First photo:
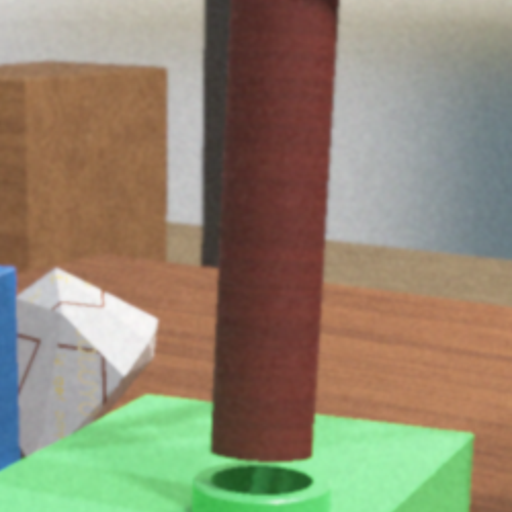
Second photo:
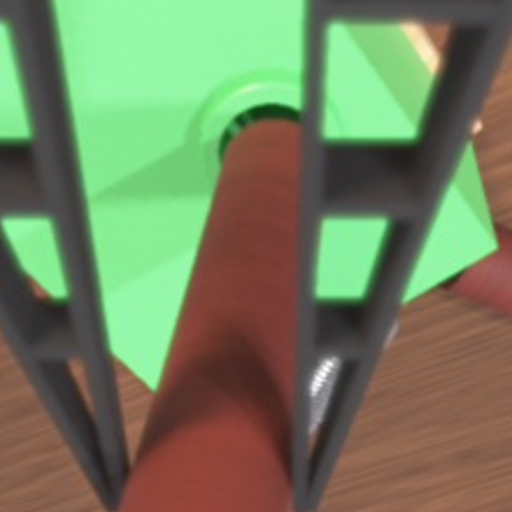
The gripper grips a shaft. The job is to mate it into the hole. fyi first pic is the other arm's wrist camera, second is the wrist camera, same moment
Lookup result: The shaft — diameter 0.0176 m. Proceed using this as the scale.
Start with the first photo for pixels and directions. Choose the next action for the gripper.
Swing the shaft's rear end 7° toward the camera, pivoting on its tip. Shift the shaft 0.8 mm away from the camera. Then guide it straight in.
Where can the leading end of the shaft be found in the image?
(261, 454)
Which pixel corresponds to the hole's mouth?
(261, 479)
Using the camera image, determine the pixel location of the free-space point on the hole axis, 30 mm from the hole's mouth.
(265, 307)
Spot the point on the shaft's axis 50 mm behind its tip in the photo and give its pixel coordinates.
(277, 153)
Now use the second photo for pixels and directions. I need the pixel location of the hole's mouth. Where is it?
(271, 154)
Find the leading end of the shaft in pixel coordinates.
(275, 172)
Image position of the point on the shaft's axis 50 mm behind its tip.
(241, 334)
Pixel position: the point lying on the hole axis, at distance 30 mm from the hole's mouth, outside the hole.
(271, 255)
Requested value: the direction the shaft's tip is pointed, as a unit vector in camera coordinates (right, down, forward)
[0.09, -0.66, 0.75]
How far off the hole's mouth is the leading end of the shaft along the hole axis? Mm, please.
4.9 mm
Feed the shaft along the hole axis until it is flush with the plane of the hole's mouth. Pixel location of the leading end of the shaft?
(275, 157)
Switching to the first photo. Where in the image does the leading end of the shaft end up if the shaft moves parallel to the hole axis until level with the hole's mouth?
(260, 481)
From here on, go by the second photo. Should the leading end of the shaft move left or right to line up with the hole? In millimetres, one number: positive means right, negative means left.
-0.6
